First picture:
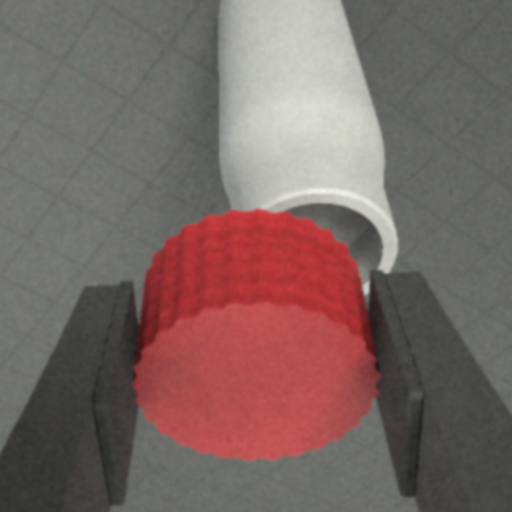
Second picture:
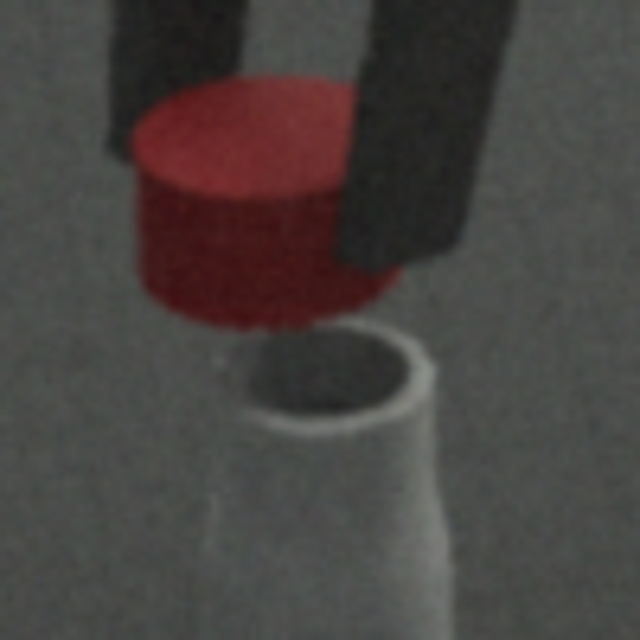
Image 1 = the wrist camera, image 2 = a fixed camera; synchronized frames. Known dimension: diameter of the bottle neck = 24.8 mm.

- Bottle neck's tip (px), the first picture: (315, 255)
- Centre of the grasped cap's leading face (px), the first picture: (252, 293)
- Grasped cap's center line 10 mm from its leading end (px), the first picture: (253, 347)
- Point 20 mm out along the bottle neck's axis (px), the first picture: (330, 357)
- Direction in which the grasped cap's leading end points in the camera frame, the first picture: [0.02, -0.63, 0.77]
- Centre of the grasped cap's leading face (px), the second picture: (271, 264)
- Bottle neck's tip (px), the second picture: (322, 371)
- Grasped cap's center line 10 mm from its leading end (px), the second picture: (269, 188)
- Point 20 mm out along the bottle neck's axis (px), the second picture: (320, 217)
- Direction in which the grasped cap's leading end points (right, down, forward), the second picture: [-0.02, 0.94, 0.35]
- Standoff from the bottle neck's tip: 9.5 mm
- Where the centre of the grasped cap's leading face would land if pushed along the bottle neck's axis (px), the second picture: (273, 335)
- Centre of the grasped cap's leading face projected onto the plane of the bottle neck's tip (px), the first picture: (249, 249)

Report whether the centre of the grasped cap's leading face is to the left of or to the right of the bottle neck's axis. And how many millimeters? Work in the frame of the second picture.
5.6 mm left

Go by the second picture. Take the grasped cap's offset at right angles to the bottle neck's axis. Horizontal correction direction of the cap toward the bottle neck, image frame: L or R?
R

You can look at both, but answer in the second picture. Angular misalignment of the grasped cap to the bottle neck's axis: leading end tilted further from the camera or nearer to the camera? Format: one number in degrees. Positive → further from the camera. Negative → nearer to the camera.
0

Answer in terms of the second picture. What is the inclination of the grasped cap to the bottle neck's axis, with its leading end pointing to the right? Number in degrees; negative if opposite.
0

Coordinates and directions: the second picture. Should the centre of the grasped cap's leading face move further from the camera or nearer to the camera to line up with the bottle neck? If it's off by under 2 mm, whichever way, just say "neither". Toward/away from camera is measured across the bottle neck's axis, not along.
Nearer

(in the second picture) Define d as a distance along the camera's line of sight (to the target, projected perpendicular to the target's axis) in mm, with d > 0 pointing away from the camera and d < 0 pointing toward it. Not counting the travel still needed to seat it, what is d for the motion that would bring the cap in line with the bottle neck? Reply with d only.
-8.3
